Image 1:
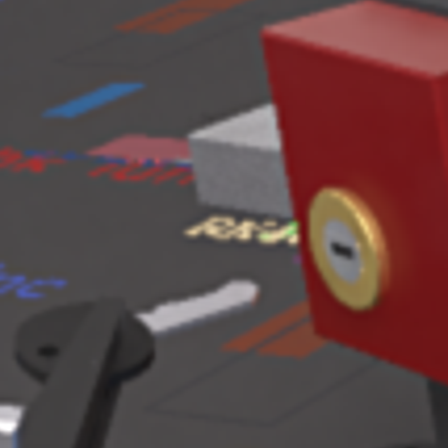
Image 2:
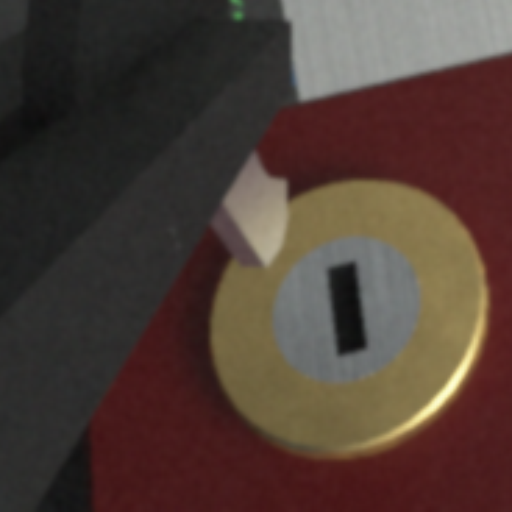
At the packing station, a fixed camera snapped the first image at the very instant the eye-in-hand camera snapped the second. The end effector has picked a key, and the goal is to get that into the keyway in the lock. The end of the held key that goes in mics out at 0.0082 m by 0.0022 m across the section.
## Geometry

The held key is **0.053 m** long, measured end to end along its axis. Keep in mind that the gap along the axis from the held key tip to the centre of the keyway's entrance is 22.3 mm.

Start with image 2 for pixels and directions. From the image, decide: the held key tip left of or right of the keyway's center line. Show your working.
Leading end at x=272, y=232, keyway at x=347, y=308
Gap along the axis ≈ 22.3 mm
Pushed straight in, it lands at x=325, y=314
Its miss has a component of 21.1 px left
Scale that way ≈ 10.35 px/mm
Offset = 21.1 / 10.35 = 2.0 mm
So: Left
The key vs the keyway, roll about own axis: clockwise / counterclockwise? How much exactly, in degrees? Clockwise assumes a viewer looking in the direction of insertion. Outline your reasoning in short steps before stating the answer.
Across its leading end, its midline runs from x=259, y=231 to x=284, y=232
Matched to the keyway, that would run from x=259, y=235 to x=285, y=229
So it's rolled about 18° clockwise
So: Clockwise, 18°
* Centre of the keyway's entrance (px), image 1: x=342, y=250
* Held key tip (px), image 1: x=254, y=290
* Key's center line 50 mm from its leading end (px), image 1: x=38, y=361
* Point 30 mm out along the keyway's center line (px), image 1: x=220, y=291
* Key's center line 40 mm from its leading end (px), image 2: x=136, y=19
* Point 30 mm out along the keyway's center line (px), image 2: x=276, y=191
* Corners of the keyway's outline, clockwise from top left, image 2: x=326, y=268, x=356, y=260, x=368, y=349, x=337, y=357
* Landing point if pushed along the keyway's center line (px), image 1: x=344, y=260
